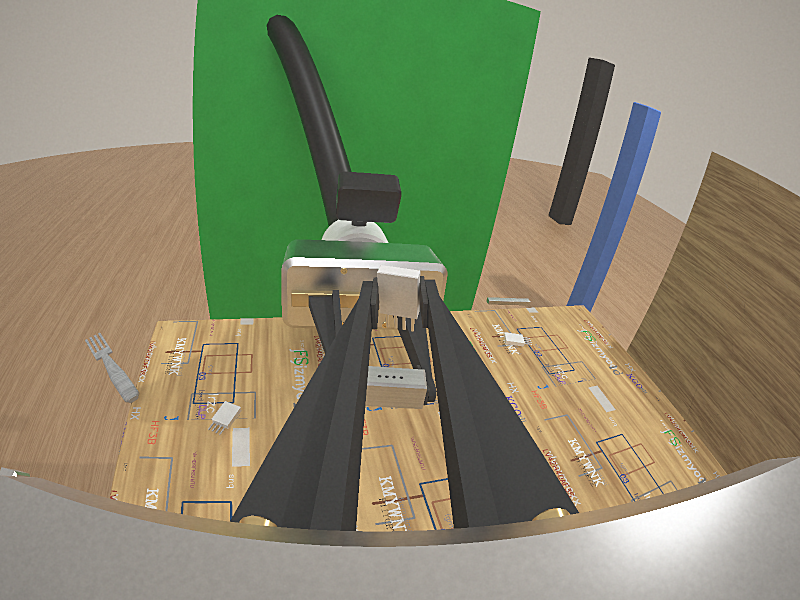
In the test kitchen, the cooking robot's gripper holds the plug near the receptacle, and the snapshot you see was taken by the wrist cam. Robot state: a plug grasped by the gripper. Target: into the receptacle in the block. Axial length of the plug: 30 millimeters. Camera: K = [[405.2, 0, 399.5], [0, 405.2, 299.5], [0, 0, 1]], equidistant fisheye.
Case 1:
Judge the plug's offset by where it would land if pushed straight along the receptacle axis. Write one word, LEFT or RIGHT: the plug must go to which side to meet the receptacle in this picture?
LEFT
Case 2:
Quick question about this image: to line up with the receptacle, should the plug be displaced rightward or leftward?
It should be displaced leftward.
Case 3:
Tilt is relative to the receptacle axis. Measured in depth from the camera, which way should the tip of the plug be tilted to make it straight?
Toward the camera
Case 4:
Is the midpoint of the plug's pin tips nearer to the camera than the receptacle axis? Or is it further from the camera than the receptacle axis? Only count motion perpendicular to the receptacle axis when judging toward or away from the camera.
Nearer
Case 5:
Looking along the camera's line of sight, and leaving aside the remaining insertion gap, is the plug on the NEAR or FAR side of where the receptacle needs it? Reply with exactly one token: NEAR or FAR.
NEAR
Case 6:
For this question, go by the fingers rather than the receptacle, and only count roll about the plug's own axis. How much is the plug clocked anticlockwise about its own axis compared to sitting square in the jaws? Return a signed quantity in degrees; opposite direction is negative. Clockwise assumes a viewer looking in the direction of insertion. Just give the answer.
-15
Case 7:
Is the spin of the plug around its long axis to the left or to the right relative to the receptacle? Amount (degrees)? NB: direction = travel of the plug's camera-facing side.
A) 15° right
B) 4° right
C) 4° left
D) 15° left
D
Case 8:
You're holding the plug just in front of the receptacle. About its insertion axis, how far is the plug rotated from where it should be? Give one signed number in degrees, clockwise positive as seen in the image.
+15°
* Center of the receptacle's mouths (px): [390, 376]
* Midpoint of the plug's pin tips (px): [400, 328]
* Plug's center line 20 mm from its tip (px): [399, 292]
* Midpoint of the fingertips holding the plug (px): [399, 288]
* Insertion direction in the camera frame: [-0.11, 0.83, 0.54]
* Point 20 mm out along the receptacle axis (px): [394, 344]
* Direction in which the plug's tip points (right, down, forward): [0.02, 0.73, 0.69]
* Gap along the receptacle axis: 35.7 mm
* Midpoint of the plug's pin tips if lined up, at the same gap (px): [398, 316]
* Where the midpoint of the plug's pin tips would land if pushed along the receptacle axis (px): [391, 388]
